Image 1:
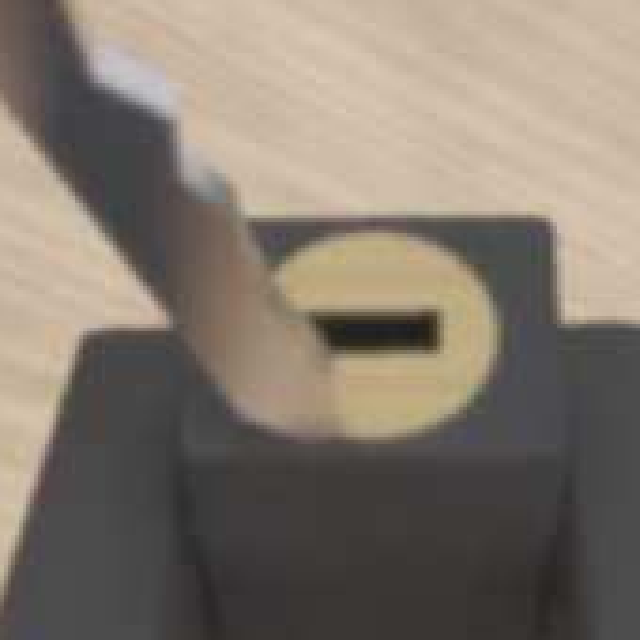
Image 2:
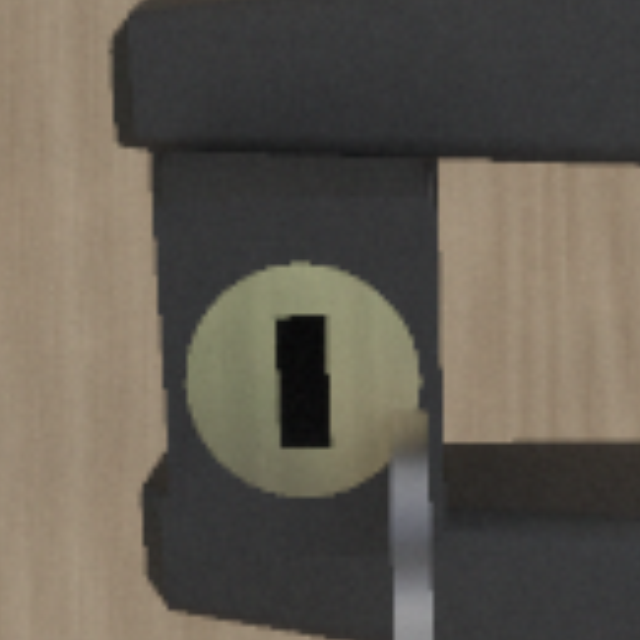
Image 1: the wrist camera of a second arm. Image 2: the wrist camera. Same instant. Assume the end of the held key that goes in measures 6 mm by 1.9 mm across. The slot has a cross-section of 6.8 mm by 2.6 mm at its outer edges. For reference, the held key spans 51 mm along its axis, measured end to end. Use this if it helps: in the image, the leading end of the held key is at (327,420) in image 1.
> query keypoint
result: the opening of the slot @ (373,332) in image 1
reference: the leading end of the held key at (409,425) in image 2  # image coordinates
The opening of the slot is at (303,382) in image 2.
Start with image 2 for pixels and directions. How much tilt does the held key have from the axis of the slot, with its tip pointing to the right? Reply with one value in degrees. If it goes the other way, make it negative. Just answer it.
3

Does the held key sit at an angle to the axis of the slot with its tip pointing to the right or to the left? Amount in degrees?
right, 3 degrees

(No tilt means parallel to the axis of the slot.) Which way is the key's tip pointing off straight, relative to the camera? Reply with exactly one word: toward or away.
toward

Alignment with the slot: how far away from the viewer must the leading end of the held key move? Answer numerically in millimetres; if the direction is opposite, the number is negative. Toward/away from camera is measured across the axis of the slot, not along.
-2.5

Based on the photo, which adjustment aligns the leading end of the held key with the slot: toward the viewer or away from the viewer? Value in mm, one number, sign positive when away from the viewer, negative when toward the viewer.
-2.5

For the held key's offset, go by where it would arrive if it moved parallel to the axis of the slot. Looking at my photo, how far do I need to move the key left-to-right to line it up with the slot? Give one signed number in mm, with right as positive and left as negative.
-5.2 mm

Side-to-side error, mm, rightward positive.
5.2 mm
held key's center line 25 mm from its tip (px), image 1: (89,91)
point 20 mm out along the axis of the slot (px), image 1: (370,64)
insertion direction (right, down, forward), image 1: [0.01, 0.52, 0.85]
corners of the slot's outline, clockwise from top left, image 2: (274,316), (326,315), (331,447), (280,448)
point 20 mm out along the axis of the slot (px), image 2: (308,499)
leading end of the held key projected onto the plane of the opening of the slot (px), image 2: (408,422)
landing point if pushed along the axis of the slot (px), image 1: (327,426)

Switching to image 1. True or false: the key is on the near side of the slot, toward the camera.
True

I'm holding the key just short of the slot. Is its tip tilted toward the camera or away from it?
Toward the camera.

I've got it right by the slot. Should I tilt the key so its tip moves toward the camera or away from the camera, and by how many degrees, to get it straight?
Tip away from the camera, 2°
